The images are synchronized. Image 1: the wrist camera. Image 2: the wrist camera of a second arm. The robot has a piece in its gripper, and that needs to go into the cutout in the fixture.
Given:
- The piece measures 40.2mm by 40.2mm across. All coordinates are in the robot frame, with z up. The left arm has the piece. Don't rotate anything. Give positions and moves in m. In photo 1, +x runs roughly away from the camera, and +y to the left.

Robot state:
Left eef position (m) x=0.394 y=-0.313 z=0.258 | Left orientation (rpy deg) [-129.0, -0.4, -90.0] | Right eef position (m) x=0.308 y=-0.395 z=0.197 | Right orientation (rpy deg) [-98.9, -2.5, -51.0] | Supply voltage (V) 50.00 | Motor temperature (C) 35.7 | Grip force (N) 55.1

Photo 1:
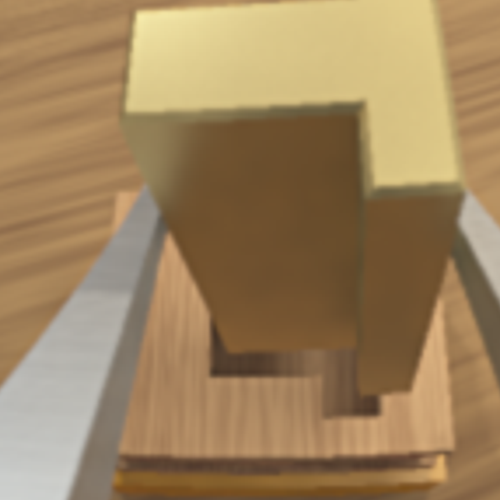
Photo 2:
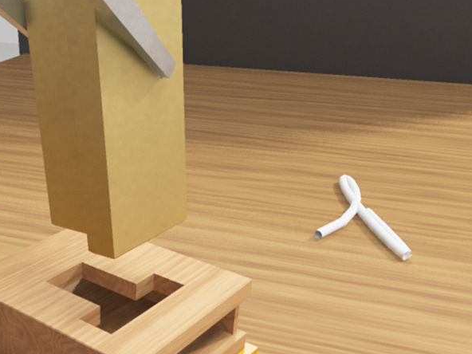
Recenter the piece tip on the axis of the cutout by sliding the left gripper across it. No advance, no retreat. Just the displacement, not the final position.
x=0.003 y=0.005 z=0.000
